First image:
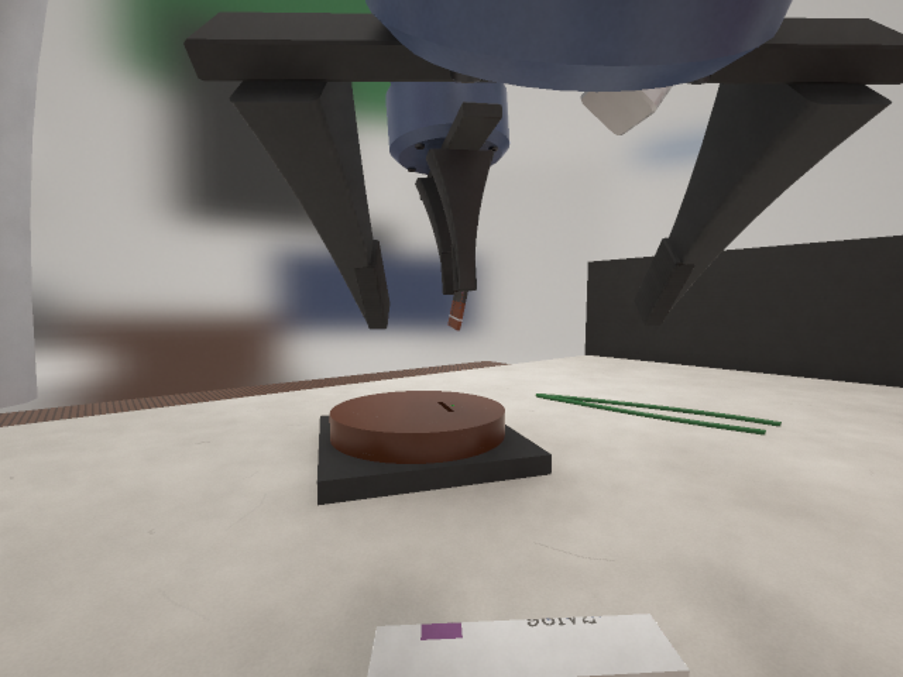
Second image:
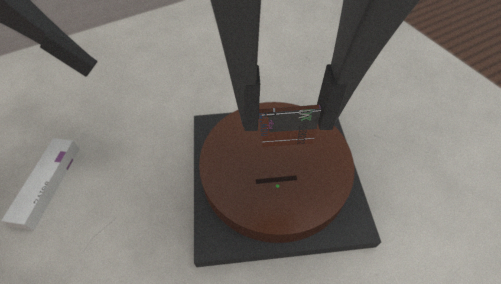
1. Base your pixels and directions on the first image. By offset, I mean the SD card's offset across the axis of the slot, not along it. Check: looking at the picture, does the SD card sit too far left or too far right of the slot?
Too far right

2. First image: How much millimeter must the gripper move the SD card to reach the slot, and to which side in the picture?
4 mm to the left

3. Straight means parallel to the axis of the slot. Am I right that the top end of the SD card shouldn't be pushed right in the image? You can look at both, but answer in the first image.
Yes

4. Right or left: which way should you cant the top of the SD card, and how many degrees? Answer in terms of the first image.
Left, 11 degrees

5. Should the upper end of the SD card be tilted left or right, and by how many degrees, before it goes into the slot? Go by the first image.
Left, 11 degrees

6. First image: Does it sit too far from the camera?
Yes.
